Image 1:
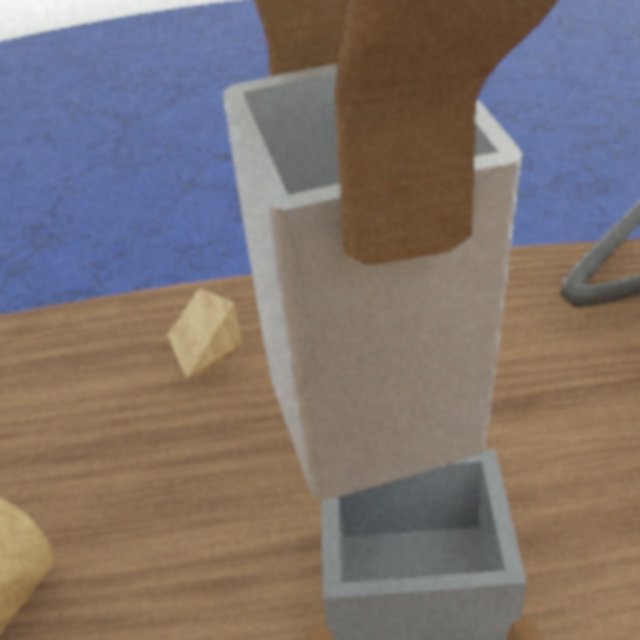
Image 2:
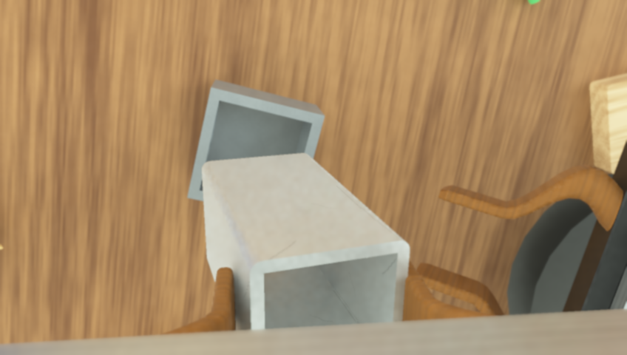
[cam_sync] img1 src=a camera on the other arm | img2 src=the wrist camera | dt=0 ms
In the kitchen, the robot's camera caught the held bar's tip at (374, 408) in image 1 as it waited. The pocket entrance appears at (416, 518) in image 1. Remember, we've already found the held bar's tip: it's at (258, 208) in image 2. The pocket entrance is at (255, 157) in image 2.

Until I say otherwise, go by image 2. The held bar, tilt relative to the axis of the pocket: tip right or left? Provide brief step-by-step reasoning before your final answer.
Tip at (258, 208)
50 mm back along its center line: (318, 303)
If it were straight, that would be at (263, 296)
The difference has a component of 55.4 px right
At about 5.19 px/mm, that's 55.4 / 5.19 = 10.7 mm
Its back end leans asin(10.7 / 50) = 12° that way, so its tip points left
Answer: Left
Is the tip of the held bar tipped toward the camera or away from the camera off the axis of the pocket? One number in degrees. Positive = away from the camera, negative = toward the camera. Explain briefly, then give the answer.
Tip at (258, 208)
50 mm back along its center line: (318, 303)
If it were straight, that would be at (263, 296)
The difference has a component of 14.0 px away from the camera
At about 4.64 px/mm, that's 14.0 / 4.64 = 3.0 mm
Its back end leans asin(3.0 / 50) = 3° that way, so its tip points toward the camera
Answer: -3
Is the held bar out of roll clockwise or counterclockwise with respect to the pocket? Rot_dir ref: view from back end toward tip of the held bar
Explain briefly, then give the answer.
Across its tip, its midline runs from (204, 214) to (310, 202)
Matched to the pocket, that would run from (205, 201) to (308, 215)
So it's rolled about 15° counterclockwise
Answer: Counterclockwise
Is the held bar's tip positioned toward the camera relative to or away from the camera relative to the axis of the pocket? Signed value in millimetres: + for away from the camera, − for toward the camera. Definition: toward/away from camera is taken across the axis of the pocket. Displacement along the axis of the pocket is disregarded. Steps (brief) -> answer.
Image 2: tip at (258, 208), pocket at (255, 157)
Image 1: tip at (374, 408), pocket at (416, 518)
Let g be the gap along the axis, d the offset away from image 2's camera, and s the offset to the right in image 2
s ≈ 0.2 mm
In image 2 it looks 14.3 mm out along the axis: 0.24 g + 0.97 d = 14.3
In image 1 it looks 18.7 mm out along the axis: 0.7 g - 0.25 d - 0.67 s = 18.7
Solving: g = 29.6 mm, d = 7.4 mm
Answer: 7.4
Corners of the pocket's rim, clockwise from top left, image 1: (337, 471), (482, 461), (505, 570), (341, 582)
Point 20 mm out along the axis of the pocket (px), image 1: (415, 440)
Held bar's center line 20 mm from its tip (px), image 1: (371, 326)
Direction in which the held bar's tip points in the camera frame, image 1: [-0.01, 0.55, 0.84]
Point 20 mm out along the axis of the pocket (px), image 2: (256, 173)
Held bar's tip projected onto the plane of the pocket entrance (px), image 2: (257, 178)
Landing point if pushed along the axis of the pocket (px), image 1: (381, 529)
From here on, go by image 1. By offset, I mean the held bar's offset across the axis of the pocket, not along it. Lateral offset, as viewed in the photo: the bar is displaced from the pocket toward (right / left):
Left
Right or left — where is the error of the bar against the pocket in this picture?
Left
